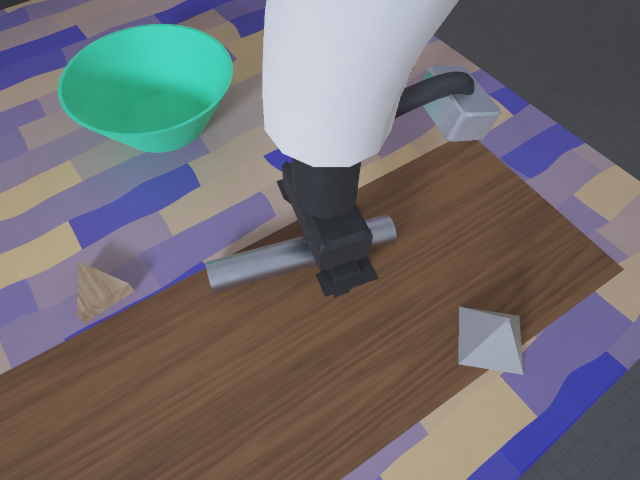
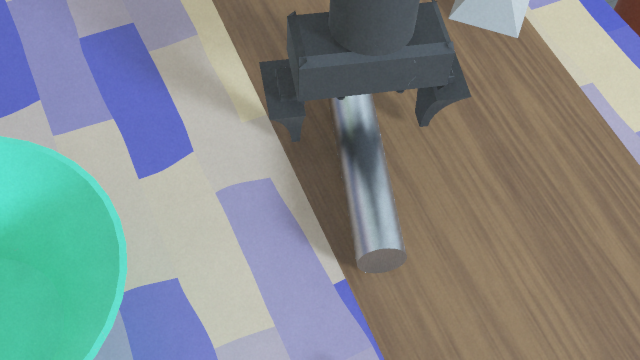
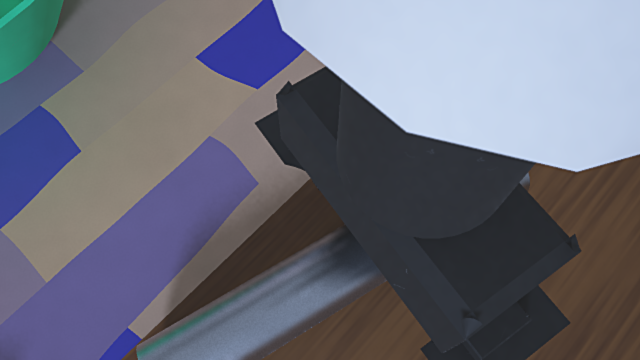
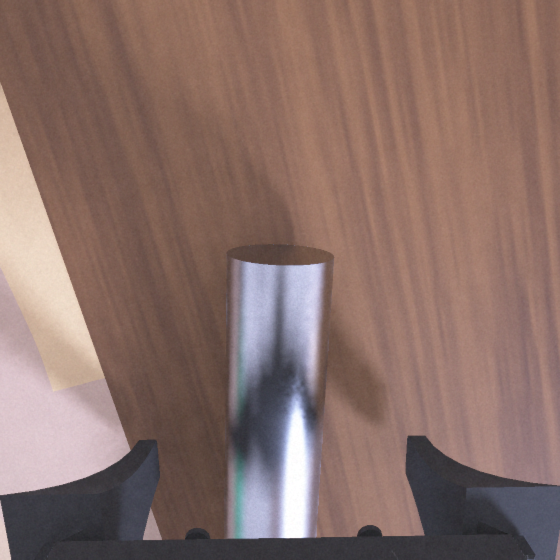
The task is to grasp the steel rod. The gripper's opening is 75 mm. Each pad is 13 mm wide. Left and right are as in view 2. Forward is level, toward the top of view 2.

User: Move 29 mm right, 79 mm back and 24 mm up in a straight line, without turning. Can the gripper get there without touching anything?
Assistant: Yes.
